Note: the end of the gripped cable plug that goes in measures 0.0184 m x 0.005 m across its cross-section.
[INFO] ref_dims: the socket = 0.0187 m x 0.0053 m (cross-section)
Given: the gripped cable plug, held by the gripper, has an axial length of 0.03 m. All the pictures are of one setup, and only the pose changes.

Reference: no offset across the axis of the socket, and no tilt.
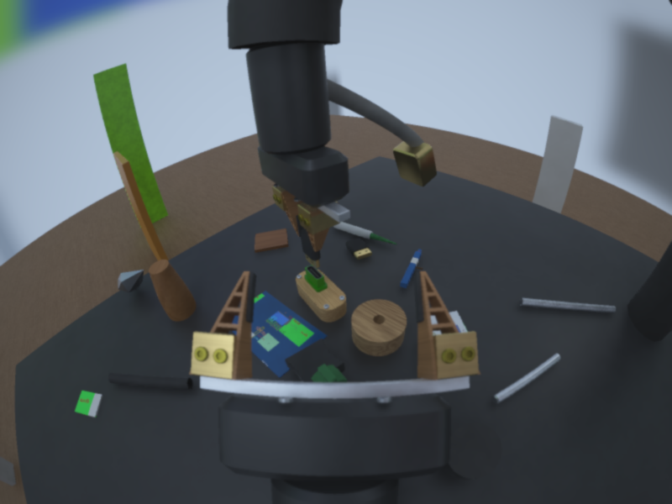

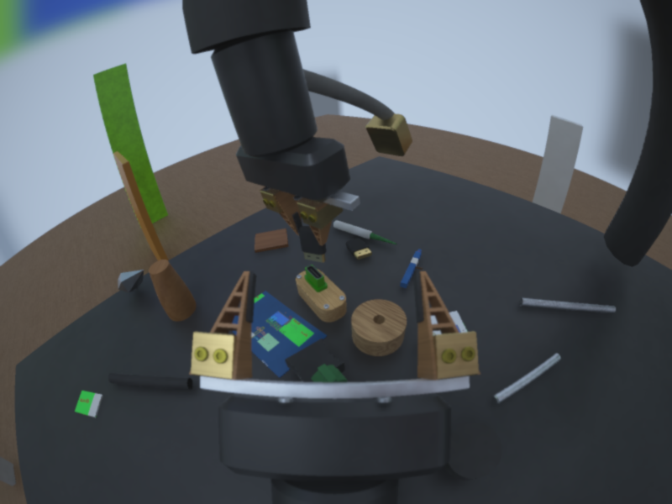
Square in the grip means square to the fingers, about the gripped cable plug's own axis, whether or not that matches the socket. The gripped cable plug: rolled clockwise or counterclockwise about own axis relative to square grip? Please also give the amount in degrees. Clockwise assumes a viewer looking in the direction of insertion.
counterclockwise, 21°
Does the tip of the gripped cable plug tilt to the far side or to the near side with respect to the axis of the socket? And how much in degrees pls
0°
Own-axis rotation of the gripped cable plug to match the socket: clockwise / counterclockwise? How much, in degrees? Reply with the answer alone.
clockwise, 35°
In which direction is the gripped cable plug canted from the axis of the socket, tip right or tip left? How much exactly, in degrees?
0°
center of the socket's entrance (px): (314, 272)
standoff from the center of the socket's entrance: 18.1 mm

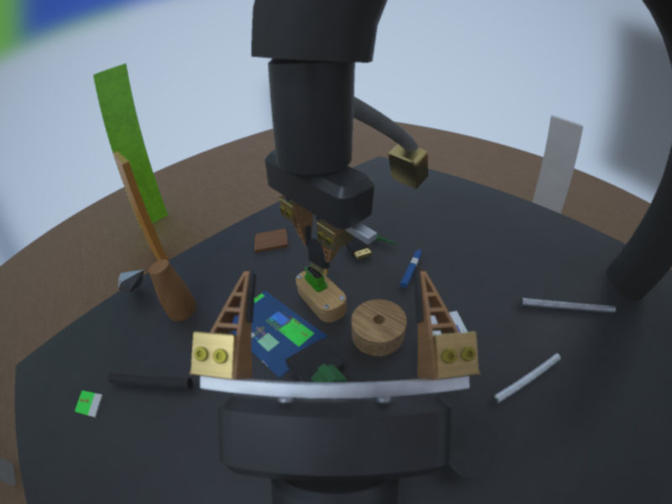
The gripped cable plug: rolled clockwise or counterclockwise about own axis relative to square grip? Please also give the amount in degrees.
counterclockwise, 6°
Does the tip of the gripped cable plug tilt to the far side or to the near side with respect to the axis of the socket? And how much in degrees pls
far side, 7°
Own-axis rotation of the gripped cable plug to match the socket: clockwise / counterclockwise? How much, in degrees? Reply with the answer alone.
clockwise, 16°
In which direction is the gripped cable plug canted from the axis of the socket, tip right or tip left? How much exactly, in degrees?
left, 3°
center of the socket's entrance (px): (314, 272)
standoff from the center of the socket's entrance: 2.0 mm

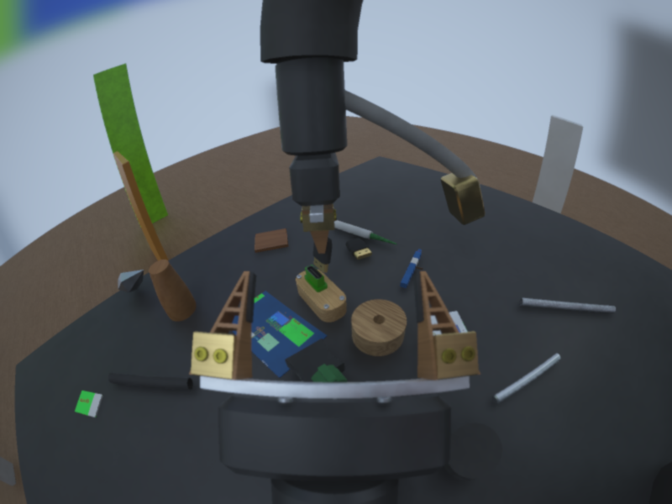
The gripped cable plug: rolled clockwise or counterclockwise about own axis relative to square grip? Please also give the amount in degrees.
counterclockwise, 32°
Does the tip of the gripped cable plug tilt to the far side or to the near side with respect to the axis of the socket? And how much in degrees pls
near side, 9°
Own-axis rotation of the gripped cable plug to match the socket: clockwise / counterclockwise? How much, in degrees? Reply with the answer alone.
0°
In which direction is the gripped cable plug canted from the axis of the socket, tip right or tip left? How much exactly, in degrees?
left, 11°
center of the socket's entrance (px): (314, 272)
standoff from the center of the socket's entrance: 1.8 mm

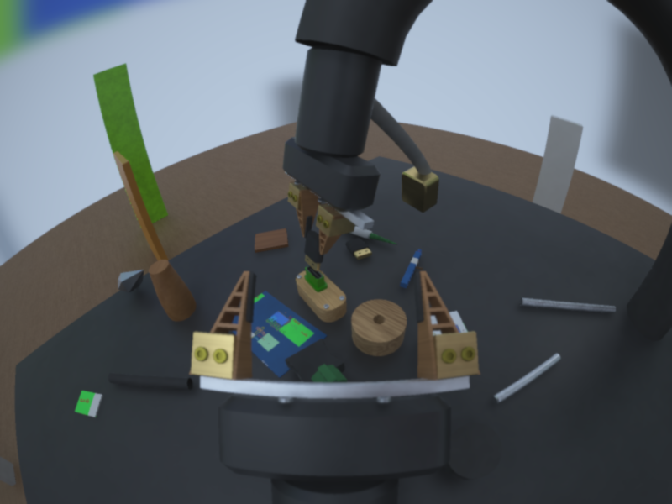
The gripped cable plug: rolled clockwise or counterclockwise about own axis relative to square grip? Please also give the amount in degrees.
counterclockwise, 3°
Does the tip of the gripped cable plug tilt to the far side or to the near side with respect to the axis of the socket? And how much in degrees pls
near side, 1°
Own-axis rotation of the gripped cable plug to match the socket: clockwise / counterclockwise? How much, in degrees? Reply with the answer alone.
clockwise, 4°
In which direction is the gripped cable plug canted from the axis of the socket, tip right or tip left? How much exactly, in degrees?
left, 13°
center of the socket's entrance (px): (314, 272)
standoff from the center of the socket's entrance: 7.2 mm

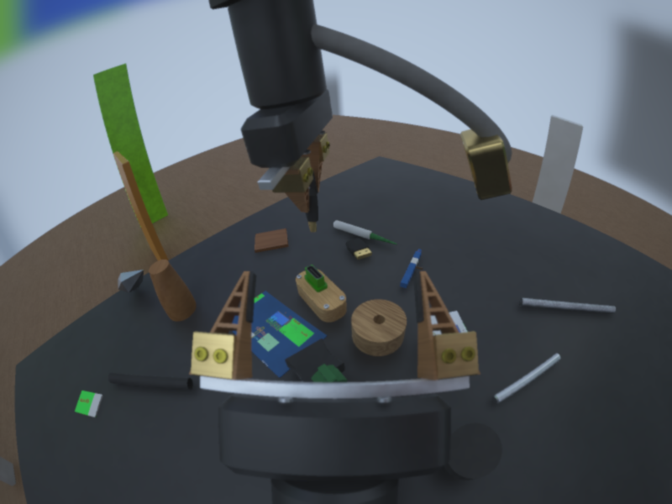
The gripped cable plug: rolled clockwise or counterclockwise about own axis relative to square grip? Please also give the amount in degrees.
counterclockwise, 26°
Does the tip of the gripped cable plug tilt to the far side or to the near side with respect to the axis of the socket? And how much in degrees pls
near side, 7°
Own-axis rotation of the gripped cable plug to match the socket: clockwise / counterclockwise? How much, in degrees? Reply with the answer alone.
counterclockwise, 22°
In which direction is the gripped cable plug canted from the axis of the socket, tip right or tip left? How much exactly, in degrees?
left, 5°
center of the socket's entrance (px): (314, 272)
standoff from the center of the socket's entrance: 45.2 mm

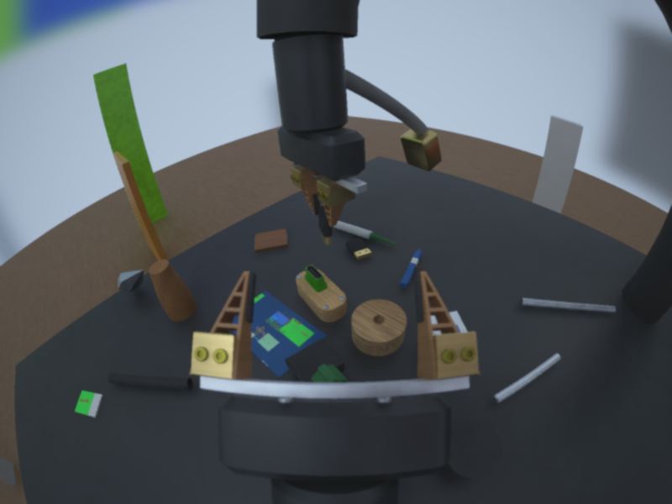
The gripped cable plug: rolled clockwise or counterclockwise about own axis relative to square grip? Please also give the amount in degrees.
clockwise, 18°
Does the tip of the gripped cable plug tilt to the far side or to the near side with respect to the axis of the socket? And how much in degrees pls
far side, 5°
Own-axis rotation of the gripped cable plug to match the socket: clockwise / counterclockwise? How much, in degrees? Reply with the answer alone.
counterclockwise, 18°
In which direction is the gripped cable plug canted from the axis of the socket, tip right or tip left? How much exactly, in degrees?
left, 3°
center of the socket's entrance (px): (314, 272)
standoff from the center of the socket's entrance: 18.2 mm

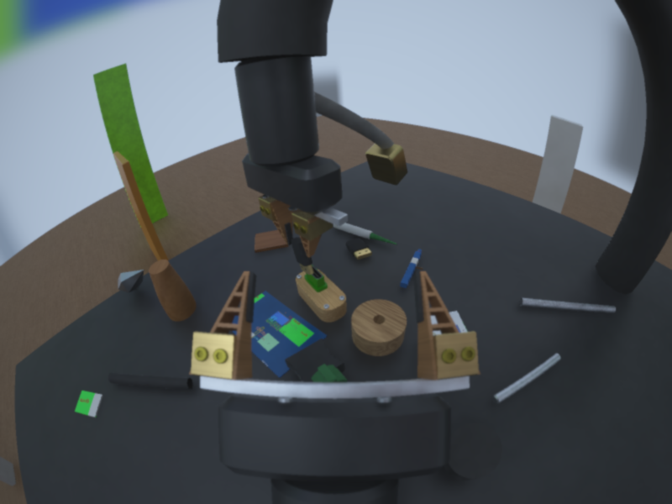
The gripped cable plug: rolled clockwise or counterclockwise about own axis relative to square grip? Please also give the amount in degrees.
clockwise, 13°
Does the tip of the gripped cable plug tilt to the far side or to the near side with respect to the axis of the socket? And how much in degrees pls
near side, 16°
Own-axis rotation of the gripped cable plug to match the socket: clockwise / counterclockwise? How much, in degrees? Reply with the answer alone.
counterclockwise, 1°
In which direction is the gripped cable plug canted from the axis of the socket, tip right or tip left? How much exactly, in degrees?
right, 7°
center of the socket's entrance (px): (314, 272)
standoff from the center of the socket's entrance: 4.5 mm
